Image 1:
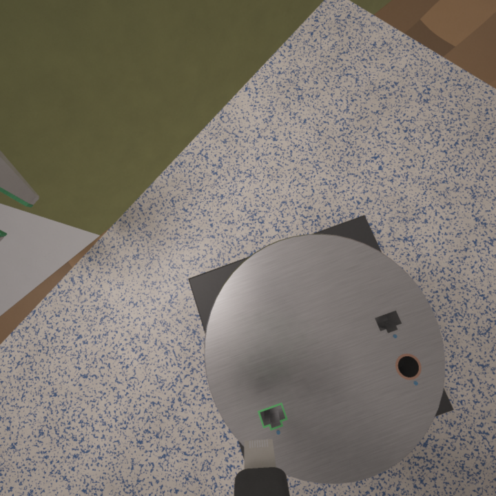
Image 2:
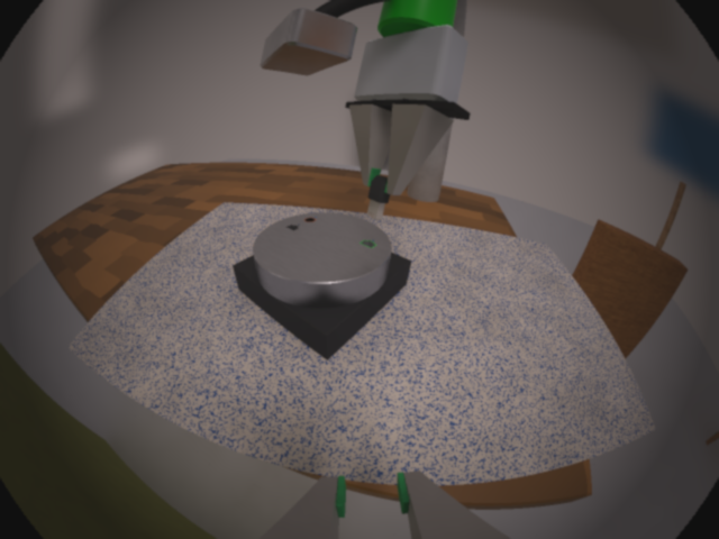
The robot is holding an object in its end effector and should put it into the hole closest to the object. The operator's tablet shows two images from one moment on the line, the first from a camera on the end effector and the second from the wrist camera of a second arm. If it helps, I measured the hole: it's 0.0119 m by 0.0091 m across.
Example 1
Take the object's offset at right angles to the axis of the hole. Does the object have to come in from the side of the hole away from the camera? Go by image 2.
No
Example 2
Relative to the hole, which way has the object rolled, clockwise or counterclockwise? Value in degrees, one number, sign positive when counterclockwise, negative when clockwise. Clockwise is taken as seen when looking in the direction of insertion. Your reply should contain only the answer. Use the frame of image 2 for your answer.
-16
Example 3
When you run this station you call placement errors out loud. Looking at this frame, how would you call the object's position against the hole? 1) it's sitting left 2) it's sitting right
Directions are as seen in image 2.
2
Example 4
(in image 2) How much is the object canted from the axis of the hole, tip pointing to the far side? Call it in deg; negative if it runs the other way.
-10
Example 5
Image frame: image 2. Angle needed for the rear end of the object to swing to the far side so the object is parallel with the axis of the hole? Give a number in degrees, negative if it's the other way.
-10
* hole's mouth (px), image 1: [272, 415]
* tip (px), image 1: [258, 447]
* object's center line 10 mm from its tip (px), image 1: [260, 469]
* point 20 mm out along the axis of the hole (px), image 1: [274, 438]
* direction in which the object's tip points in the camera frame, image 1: [-0.01, -0.03, 1.00]
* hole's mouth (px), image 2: [368, 244]
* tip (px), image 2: [374, 217]
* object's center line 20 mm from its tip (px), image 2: [379, 194]
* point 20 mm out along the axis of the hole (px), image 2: [369, 224]
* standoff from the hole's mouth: 2.94 cm
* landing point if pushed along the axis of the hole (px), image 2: [371, 247]
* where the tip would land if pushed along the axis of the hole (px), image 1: [259, 411]
